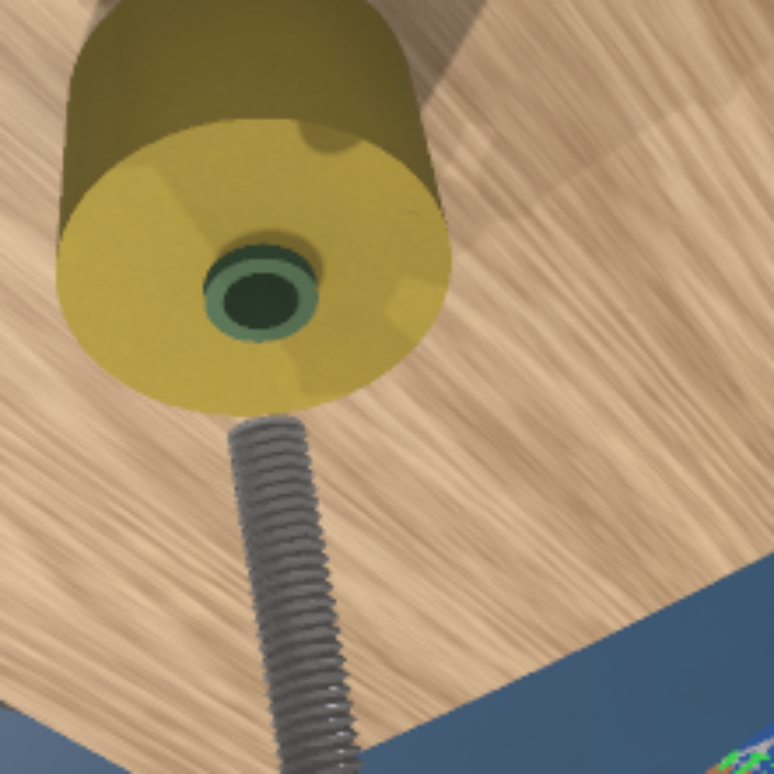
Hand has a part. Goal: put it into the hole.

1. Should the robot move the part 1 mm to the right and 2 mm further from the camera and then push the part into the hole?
Not yet. Tilt the part's back end 4° to the left and 21° nearer to the camera, pivoting on its leading end. Then make that move, and push it straight in.
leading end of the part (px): [265, 430]
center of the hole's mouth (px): [261, 301]
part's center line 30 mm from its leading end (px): [315, 733]
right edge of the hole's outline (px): [299, 298]
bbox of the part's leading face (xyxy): [226, 414, 304, 445]
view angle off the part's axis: 69°
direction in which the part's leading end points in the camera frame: [-0.15, -0.87, 0.46]
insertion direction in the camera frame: [-0.07, -0.65, 0.75]
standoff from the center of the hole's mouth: 21 mm
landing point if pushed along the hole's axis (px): [253, 287]
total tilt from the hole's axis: 22°
